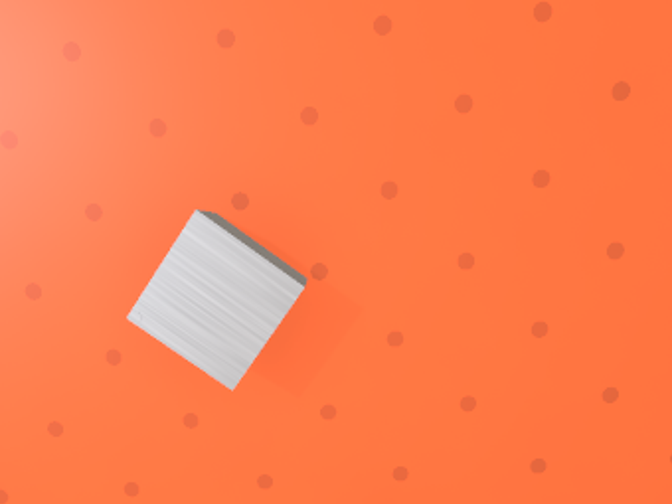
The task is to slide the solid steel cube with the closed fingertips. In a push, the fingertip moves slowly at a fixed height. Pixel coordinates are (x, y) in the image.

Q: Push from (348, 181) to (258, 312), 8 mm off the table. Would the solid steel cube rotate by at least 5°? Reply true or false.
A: true
